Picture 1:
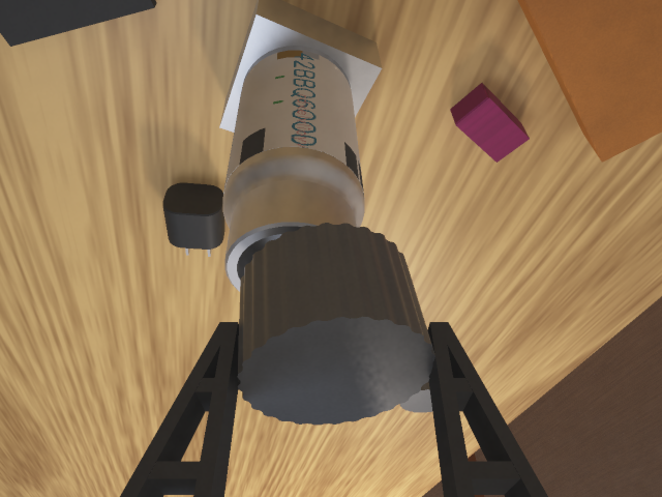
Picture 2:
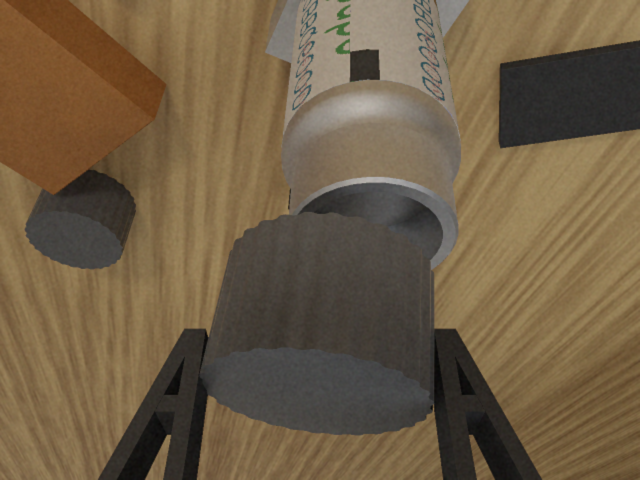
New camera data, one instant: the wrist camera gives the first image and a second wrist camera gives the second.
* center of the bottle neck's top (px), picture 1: x=292, y=271
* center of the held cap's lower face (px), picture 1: x=325, y=286
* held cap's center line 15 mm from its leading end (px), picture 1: x=331, y=329
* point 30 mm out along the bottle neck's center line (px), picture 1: x=290, y=363
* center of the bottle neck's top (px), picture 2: x=372, y=239
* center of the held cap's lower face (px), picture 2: x=330, y=275
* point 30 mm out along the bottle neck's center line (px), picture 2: x=374, y=356
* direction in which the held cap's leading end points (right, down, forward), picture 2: [0.11, -0.81, 0.57]
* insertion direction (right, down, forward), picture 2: [0.04, -0.78, 0.63]
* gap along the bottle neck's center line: 8.2 mm
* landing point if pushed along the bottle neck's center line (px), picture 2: x=331, y=247
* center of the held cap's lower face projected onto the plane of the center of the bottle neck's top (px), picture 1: x=324, y=263

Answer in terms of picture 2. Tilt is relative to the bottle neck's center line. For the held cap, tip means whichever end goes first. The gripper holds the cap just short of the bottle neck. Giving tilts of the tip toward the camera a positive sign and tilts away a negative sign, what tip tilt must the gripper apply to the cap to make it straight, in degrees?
-3°

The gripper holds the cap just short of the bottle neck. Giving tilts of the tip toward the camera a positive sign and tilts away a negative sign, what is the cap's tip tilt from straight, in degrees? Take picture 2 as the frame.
+3°

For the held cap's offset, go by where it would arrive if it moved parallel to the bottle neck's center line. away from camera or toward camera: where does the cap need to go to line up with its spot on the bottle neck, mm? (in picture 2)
toward camera, 2.9 mm

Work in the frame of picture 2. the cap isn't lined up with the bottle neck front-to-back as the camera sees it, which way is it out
back, away from the camera

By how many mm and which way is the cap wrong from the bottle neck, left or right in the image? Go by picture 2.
9.6 mm left

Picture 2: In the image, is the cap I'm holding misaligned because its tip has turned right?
Yes

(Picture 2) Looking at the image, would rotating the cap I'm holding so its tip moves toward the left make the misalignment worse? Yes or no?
No

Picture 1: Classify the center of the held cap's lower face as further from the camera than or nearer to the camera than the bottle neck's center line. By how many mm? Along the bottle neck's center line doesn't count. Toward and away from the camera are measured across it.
3.6 mm nearer

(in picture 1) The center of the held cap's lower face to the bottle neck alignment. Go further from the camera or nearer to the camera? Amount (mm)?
3.6 mm further
